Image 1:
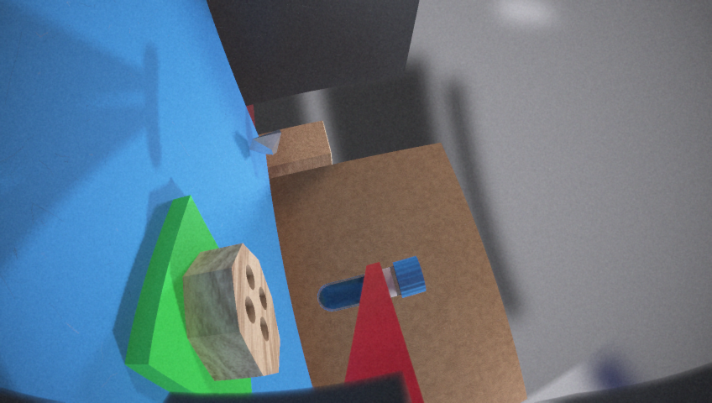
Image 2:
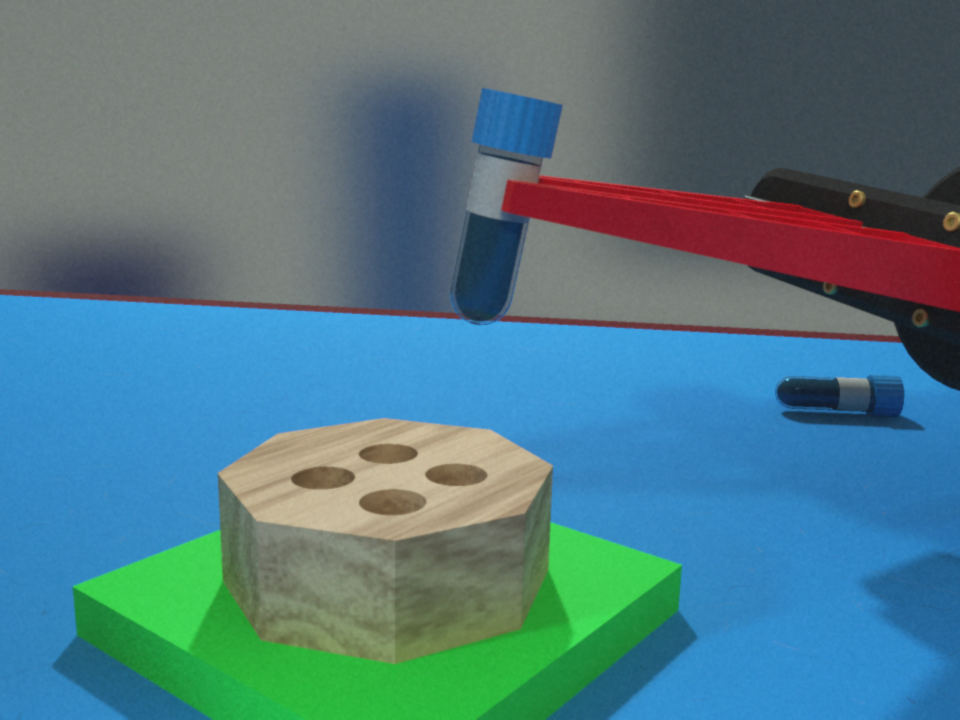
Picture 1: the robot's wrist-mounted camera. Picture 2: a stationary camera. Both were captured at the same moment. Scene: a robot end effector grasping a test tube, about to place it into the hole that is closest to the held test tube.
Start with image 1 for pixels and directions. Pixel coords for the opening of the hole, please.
x=250, y=309

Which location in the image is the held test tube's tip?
x=318, y=300

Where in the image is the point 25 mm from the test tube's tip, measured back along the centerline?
x=367, y=288

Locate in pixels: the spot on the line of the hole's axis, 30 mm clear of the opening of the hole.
x=305, y=299

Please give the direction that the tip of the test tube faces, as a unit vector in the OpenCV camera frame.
[-0.96, 0.27, 0.05]

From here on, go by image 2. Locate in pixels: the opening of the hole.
x=456, y=474

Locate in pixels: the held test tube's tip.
x=475, y=323

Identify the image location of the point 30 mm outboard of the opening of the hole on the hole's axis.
x=458, y=352

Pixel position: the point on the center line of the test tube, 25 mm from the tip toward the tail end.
x=497, y=217

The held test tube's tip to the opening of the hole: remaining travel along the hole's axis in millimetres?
37 mm

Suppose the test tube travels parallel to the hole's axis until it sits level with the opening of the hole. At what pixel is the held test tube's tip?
x=471, y=472

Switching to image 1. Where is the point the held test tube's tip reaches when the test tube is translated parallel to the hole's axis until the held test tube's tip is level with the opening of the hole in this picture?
x=249, y=313

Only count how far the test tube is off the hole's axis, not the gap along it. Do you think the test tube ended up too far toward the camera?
Yes

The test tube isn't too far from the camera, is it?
No, it isn't.

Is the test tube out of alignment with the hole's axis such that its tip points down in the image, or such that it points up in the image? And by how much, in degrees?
0°

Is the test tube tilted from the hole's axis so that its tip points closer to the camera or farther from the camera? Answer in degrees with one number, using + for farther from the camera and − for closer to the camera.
10

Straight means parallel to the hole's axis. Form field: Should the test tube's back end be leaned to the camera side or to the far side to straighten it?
The back end should be leaned 10° to the far side.

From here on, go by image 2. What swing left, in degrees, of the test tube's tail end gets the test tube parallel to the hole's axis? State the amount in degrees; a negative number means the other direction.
10

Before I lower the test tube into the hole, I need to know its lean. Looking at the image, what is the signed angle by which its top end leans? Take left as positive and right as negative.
-10°
